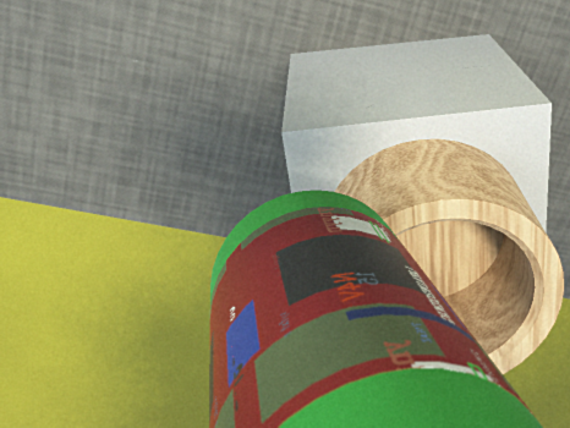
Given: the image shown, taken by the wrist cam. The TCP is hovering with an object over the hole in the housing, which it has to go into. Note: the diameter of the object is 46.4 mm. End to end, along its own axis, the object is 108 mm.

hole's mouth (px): (445, 304)
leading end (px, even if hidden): (308, 278)
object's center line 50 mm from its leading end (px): (351, 403)
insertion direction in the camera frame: [-0.11, -0.42, 0.90]
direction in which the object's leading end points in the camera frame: [-0.27, -0.21, 0.94]
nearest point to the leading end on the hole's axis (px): (451, 325)
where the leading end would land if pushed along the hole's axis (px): (309, 258)
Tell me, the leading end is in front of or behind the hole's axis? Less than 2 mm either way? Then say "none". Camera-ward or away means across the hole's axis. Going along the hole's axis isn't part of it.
in front
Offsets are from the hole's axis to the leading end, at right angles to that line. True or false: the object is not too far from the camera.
True
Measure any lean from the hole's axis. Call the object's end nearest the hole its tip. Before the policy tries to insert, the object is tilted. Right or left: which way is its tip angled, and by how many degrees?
Left, 11 degrees
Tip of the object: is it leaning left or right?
Left.
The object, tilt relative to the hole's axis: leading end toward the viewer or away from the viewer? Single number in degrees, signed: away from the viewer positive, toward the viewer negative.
11
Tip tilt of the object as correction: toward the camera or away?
As correction, the tip should be tilted 11° toward the camera.
